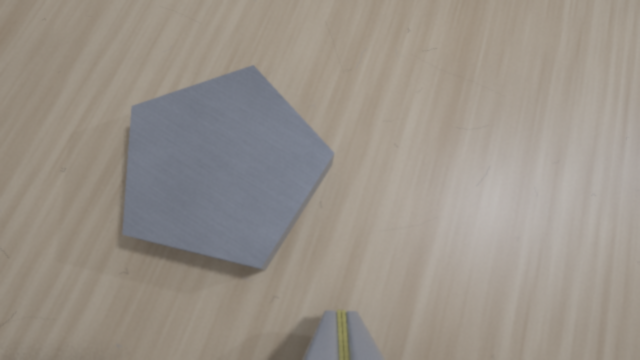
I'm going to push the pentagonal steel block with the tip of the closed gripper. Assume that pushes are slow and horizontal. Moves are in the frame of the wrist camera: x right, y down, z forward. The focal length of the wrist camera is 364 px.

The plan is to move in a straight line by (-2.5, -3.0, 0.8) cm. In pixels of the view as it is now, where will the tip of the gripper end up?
(263, 220)

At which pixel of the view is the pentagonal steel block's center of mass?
(225, 166)

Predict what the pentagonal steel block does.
It slides along with almost no turn.
